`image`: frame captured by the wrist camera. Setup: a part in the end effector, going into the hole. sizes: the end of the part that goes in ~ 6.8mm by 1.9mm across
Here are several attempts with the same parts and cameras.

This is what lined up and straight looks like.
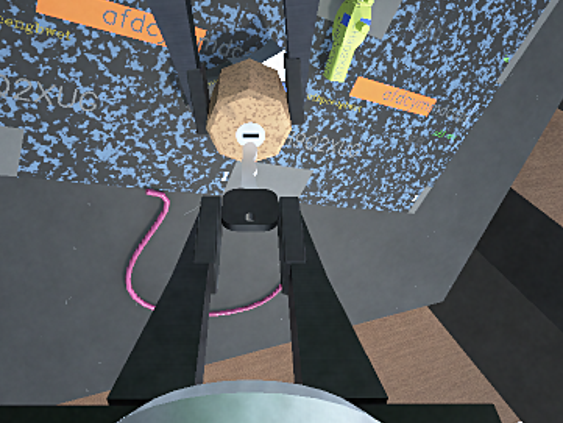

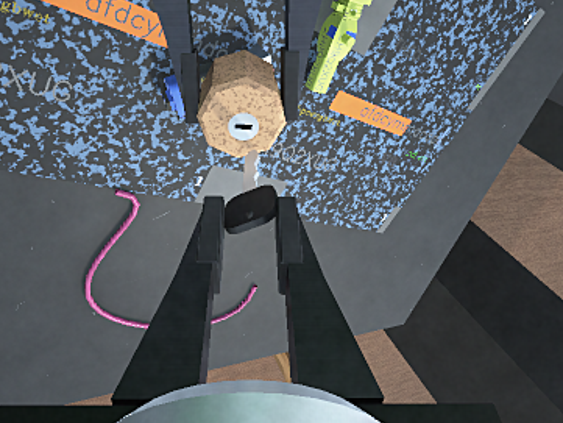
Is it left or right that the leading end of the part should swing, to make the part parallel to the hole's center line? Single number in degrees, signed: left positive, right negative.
3.2
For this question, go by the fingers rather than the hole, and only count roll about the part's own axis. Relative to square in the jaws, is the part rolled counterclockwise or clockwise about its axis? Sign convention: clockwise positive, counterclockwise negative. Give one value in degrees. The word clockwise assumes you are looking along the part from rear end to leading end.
-25.8
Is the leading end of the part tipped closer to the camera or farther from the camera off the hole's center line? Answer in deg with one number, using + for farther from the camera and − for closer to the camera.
3.1
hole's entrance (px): (243, 126)
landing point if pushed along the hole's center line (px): (253, 150)

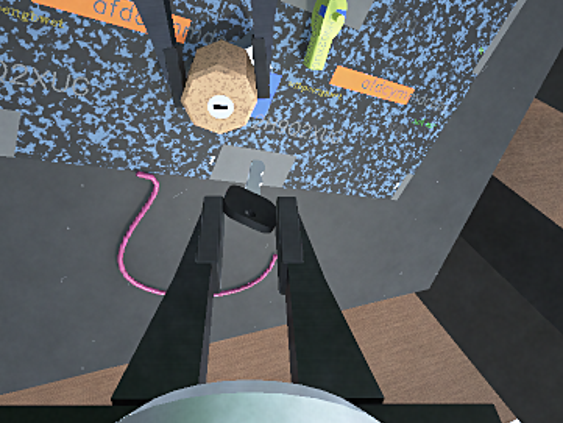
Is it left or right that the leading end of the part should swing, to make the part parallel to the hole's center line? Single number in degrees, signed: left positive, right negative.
5.7
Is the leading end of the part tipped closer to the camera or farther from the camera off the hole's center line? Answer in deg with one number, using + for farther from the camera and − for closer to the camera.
12.0
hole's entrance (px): (220, 107)
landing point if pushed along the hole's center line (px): (258, 121)

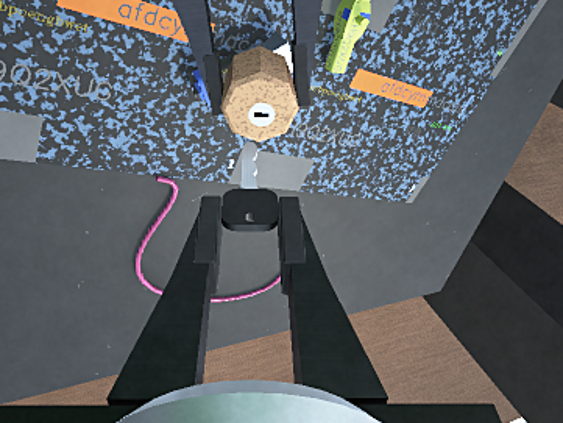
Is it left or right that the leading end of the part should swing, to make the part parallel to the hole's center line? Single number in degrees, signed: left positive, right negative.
0.2
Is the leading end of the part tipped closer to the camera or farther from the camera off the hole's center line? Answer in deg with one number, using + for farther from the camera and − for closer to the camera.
0.0
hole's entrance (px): (261, 114)
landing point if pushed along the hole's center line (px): (250, 110)

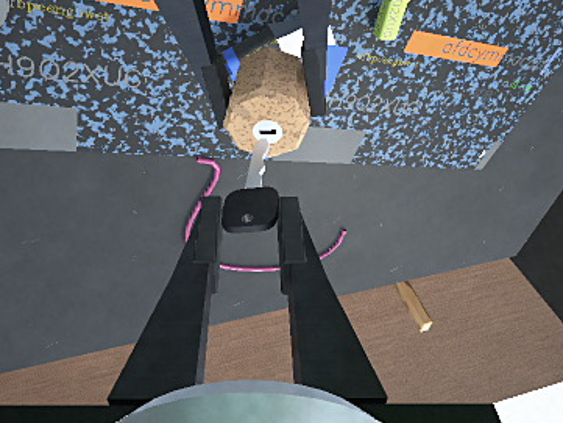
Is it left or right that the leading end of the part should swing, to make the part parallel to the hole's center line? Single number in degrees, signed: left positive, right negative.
1.2
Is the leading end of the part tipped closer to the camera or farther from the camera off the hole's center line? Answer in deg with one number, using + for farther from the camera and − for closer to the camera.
5.0
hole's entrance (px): (267, 132)
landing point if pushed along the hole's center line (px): (264, 132)
